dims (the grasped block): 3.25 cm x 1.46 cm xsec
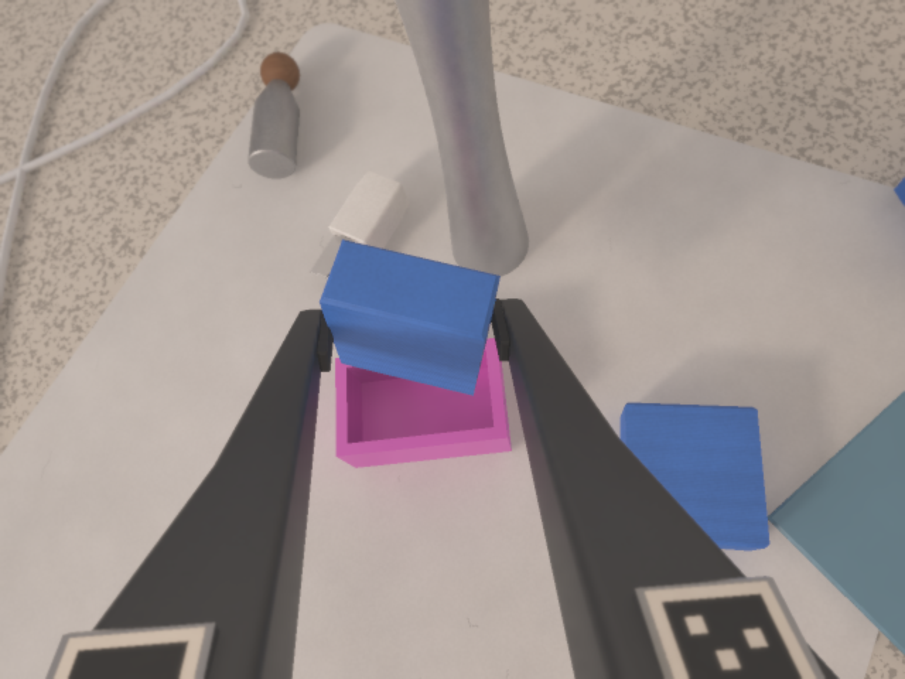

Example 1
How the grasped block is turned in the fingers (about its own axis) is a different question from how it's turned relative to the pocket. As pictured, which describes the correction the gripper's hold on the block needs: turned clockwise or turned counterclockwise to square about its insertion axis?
It needs to be turned counterclockwise.

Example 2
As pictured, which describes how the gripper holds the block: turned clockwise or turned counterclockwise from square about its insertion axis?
It's held turned clockwise from square.

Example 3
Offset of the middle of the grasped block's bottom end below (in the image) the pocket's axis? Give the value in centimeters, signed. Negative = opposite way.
-0.47

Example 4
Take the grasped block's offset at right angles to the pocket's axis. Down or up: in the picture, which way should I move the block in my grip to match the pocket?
down

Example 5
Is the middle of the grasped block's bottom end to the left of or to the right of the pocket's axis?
right

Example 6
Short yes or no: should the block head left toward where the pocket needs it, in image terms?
Yes

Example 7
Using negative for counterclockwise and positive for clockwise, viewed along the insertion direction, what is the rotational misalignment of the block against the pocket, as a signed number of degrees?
+18°

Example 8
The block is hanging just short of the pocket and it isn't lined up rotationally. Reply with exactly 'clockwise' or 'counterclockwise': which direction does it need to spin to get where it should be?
counterclockwise

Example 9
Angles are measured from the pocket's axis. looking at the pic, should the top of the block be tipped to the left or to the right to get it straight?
left

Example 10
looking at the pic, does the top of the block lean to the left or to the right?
right
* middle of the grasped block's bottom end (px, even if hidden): [414, 353]
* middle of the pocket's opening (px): [417, 396]
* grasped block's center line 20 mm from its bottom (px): [412, 318]
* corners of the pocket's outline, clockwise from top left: [346, 367], [485, 349], [493, 427], [347, 443]
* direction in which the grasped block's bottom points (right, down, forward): [-0.03, 0.39, 0.92]
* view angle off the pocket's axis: 20°
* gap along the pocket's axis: 2.08 cm
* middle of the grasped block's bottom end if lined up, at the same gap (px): [399, 372]
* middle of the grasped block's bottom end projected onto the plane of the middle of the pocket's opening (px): [430, 379]
